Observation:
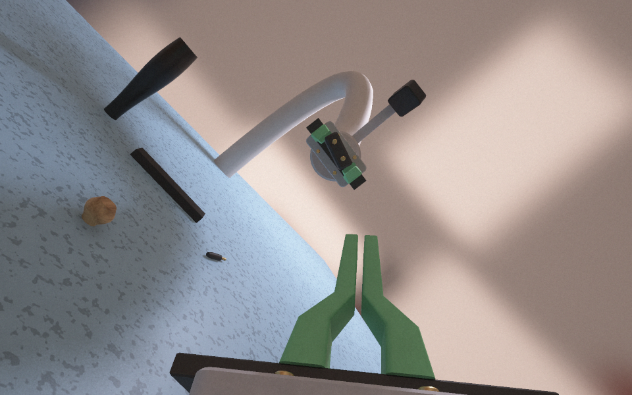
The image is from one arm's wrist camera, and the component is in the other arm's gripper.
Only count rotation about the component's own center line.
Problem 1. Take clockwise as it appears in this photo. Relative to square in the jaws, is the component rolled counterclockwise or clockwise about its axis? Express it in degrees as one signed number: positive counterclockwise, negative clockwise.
-11
